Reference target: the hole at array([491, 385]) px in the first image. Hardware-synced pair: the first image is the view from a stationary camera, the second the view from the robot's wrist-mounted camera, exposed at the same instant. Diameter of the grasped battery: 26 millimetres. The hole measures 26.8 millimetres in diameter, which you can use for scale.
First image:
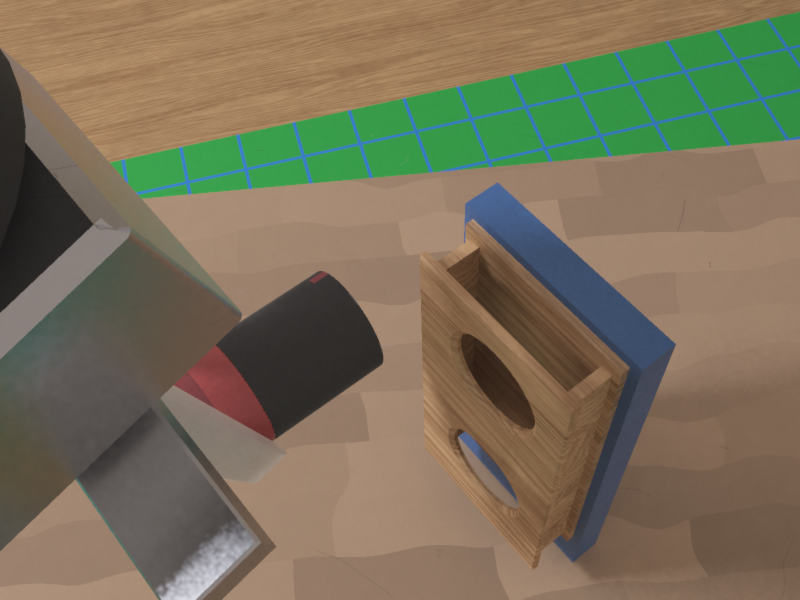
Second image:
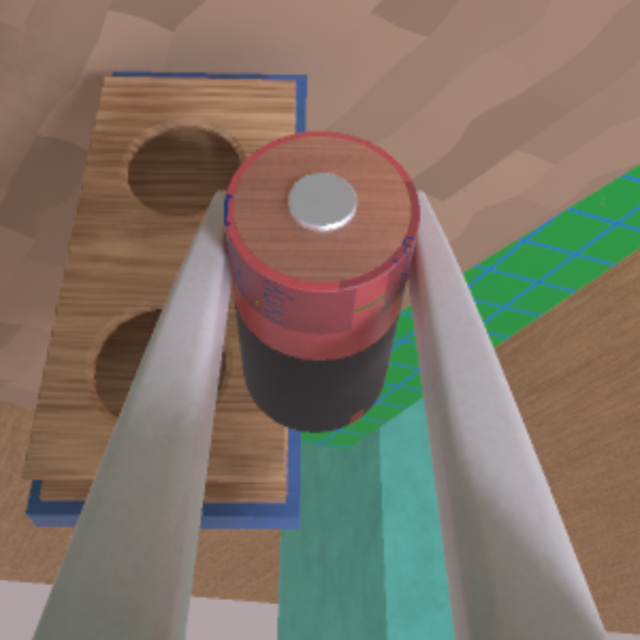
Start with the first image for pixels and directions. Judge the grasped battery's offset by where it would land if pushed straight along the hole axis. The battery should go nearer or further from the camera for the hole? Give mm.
Nearer, 6.2 mm.
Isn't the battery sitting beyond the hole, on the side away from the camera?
Yes
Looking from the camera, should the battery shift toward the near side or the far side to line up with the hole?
Near side
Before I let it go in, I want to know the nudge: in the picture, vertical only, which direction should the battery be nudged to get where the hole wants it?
Down
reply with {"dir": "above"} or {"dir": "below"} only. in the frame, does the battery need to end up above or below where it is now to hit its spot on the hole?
{"dir": "below"}
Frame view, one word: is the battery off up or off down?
up
